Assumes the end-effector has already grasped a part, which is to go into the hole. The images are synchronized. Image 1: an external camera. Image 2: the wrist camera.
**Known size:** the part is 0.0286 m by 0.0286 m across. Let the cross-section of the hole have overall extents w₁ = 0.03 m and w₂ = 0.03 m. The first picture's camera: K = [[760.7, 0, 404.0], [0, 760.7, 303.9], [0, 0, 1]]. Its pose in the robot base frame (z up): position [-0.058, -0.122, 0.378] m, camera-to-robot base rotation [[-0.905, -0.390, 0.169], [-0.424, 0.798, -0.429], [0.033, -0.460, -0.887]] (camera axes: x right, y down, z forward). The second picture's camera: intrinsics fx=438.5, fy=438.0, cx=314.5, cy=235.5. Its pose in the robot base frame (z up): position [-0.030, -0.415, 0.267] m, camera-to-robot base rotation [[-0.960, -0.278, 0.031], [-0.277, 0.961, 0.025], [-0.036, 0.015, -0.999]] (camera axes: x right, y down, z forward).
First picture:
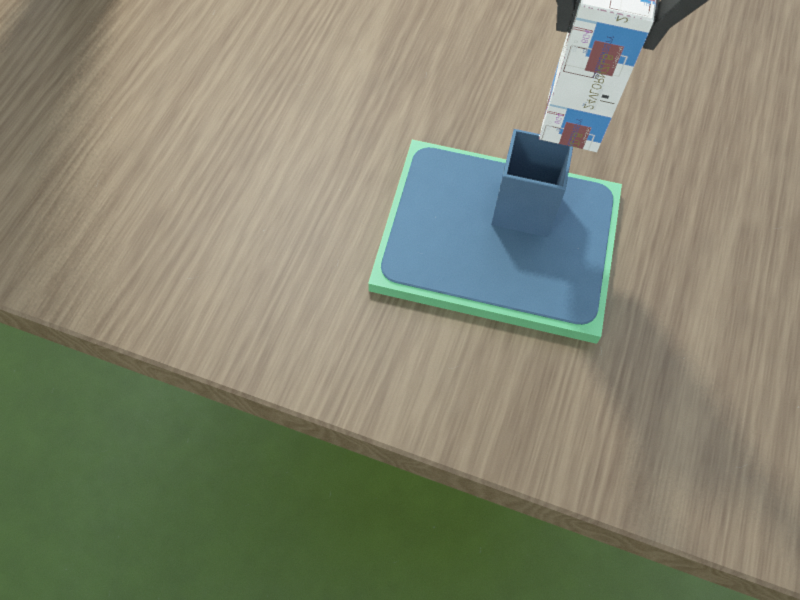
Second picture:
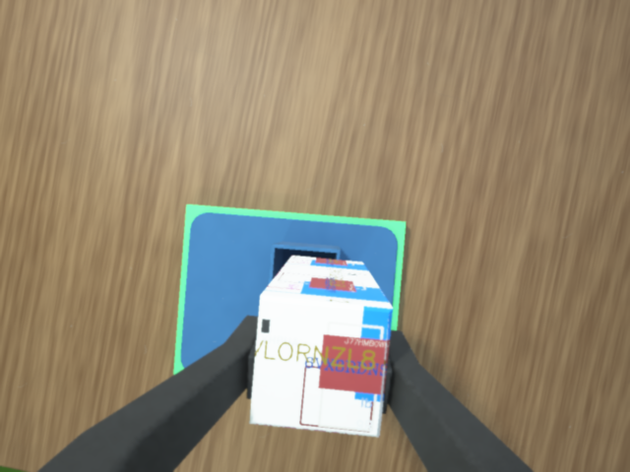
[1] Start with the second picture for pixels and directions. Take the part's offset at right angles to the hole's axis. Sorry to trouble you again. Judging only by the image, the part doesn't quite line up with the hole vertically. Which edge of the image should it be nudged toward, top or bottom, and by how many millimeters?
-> Top, 1.1 mm
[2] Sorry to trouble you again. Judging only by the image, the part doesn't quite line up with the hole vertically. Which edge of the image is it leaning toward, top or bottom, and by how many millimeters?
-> Bottom, 1.1 mm
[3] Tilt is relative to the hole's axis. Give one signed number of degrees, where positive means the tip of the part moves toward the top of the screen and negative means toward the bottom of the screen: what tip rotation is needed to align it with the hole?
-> -2
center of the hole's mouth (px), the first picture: (539, 158)
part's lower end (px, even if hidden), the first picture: (572, 123)
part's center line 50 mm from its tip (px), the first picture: (598, 50)
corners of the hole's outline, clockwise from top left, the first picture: (516, 131), (571, 142), (563, 186), (506, 174)
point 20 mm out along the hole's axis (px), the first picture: (546, 133)
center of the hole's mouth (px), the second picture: (303, 281)
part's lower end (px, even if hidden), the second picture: (324, 293)
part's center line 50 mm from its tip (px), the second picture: (322, 325)
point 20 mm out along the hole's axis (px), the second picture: (300, 287)
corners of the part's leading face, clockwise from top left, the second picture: (294, 257), (360, 263), (353, 328), (288, 322)
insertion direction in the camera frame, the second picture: [0.04, -0.02, 1.00]
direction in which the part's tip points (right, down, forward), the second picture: [0.03, -0.06, 1.00]
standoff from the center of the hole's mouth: 30.7 mm
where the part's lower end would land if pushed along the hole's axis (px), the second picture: (325, 284)
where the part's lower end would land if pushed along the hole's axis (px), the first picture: (558, 162)
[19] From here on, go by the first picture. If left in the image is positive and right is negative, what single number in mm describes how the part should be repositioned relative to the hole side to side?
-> +10.5 mm
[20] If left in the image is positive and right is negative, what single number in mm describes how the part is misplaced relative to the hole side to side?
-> -10.5 mm
